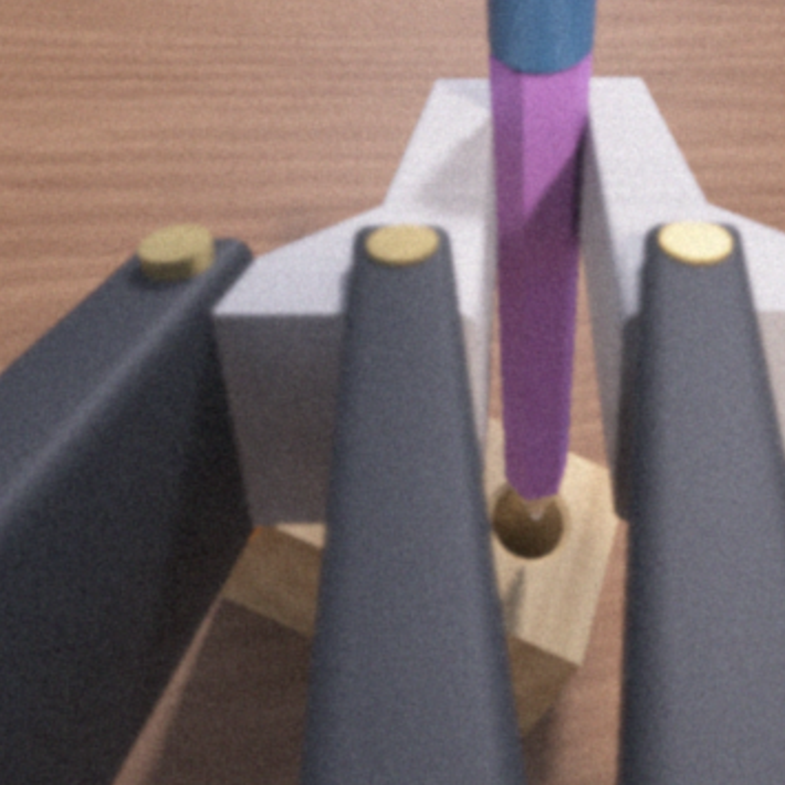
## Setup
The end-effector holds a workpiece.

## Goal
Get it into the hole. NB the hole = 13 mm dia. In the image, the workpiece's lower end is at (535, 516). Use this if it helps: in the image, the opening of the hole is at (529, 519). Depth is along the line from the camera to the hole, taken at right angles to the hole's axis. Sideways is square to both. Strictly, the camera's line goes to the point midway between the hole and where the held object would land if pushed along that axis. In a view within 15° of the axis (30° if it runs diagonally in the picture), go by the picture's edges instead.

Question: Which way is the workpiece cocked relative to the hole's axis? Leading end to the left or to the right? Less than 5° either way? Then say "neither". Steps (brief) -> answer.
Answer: Leading end at (535, 516)
50 mm back along its center line: (537, 340)
If it were straight, that would be at (623, 345)
The difference has a component of 78.3 px to the left
At about 7.85 px/mm, that's 78.3 / 7.85 = 10.0 mm
Its upper end leans asin(10.0 / 50) = 12° that way, so its leading end points to the right
Answer: Right
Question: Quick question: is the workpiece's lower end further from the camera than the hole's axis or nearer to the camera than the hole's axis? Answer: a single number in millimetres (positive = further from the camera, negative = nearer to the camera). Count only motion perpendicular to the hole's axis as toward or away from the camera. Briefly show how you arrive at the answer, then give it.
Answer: Leading end at (535, 516), hole at (529, 519)
Gap along the axis ≈ 5.6 mm
Pushed straight in, it lands at (528, 531)
Its miss has a component of 10.8 px nearer to the camera
Scale that way ≈ 5.57 px/mm
Offset = 10.8 / 5.57 = 1.9 mm
Answer: -1.9
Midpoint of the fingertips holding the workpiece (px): (538, 159)
